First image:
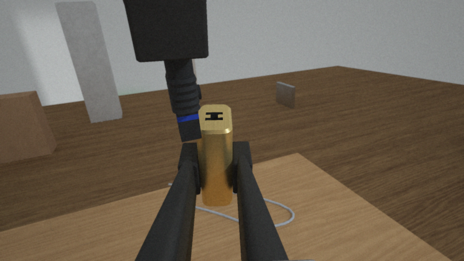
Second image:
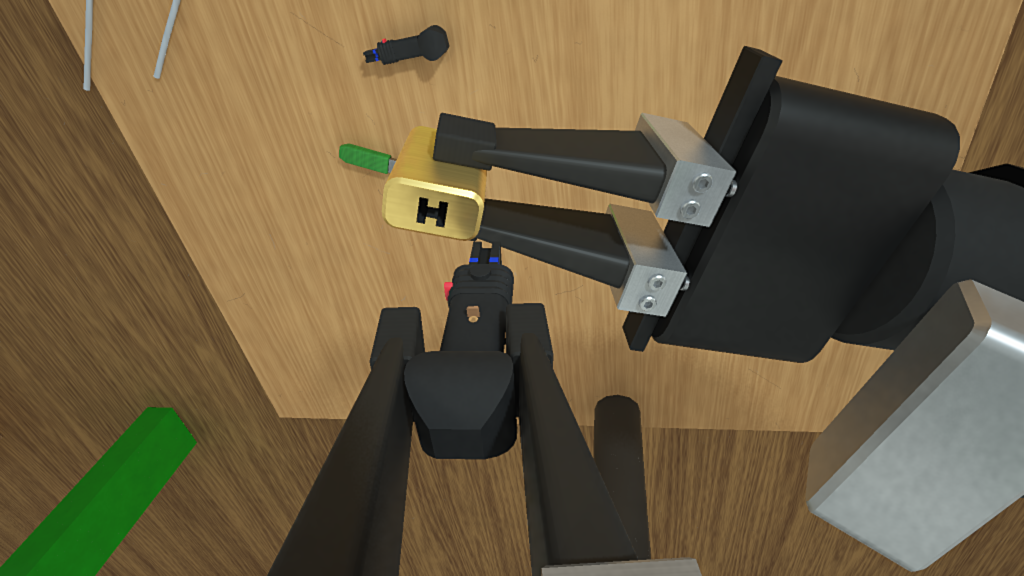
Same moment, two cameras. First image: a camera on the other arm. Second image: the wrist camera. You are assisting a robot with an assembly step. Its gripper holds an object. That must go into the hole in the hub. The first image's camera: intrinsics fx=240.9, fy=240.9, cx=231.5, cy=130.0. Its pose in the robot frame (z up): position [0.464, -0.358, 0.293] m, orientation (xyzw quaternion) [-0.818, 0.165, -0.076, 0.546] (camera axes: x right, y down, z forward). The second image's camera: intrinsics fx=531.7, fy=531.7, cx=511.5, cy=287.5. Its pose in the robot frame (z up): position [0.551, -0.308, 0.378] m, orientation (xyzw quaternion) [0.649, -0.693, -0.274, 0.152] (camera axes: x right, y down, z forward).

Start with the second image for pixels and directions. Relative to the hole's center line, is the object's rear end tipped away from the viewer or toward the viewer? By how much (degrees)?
Away, 3°

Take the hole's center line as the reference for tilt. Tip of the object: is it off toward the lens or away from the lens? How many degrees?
Toward the lens, 3°

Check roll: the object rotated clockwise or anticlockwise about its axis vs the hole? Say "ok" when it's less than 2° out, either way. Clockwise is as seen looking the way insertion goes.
Anticlockwise

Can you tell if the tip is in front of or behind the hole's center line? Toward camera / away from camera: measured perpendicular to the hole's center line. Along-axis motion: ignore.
Behind

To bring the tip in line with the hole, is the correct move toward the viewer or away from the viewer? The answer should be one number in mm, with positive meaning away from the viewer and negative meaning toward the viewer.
-8.8

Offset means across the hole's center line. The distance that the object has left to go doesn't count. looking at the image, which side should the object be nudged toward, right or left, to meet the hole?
left

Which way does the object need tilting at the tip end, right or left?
Left
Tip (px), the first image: (190, 135)
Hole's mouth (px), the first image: (214, 116)
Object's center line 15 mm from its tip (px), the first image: (184, 98)
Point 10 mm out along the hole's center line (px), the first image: (213, 94)
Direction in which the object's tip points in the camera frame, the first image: [0.07, 0.87, 0.48]
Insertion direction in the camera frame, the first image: [0.00, 0.86, 0.52]
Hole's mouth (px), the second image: (432, 212)
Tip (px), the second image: (487, 252)
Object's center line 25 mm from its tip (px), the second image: (478, 311)
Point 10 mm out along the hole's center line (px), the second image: (427, 231)
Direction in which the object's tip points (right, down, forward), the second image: [0.05, -0.61, 0.79]
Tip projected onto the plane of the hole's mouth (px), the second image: (488, 251)
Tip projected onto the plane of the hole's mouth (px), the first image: (190, 137)
